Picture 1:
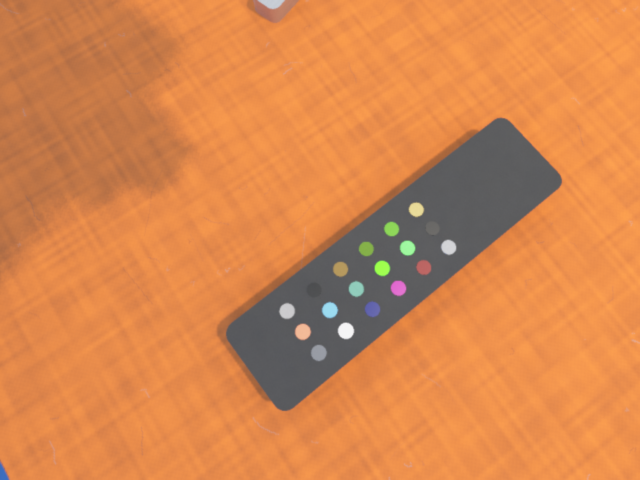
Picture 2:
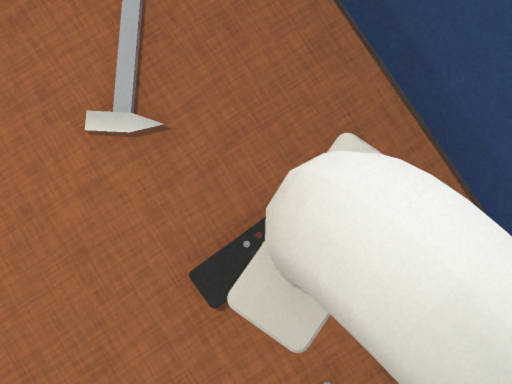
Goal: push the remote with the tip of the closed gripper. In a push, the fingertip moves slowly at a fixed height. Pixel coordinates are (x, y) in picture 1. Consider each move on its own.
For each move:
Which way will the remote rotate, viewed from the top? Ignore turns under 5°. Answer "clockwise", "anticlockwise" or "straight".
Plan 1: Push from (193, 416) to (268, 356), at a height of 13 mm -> straight
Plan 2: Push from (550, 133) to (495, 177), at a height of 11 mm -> straight
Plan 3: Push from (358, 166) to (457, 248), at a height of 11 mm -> clockwise
